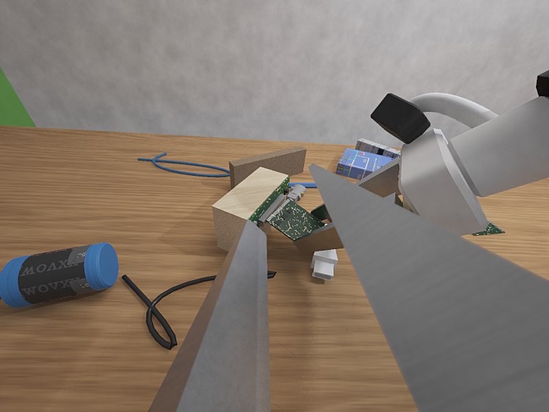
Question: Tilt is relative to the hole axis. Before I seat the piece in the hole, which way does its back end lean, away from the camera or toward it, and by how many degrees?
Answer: Away from the camera, by 5.8 degrees.
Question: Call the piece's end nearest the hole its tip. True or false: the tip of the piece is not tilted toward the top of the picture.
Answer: False
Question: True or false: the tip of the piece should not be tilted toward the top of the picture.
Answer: True
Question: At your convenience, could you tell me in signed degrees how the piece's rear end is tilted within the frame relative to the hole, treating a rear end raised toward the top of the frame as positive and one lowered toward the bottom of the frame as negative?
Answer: -14.8°
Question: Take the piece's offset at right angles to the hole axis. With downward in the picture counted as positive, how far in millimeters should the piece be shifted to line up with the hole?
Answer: +3 mm
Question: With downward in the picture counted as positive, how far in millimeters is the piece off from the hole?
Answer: -3 mm
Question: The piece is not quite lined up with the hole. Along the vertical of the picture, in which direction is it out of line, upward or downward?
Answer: Upward
